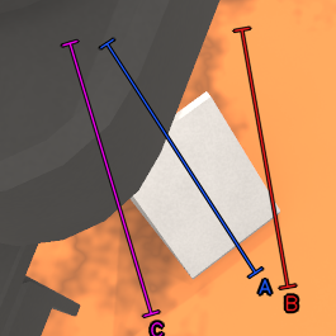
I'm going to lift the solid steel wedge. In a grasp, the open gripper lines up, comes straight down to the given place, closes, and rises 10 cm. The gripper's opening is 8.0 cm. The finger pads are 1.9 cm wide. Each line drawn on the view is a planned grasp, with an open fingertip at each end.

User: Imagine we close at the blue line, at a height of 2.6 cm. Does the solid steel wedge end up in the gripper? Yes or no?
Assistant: No
